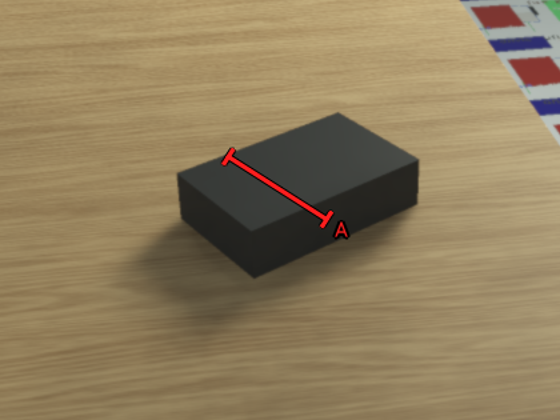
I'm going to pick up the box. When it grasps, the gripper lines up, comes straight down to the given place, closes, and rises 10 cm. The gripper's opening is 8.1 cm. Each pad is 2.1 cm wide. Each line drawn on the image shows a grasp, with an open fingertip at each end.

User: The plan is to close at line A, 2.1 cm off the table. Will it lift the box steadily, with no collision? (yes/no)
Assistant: yes
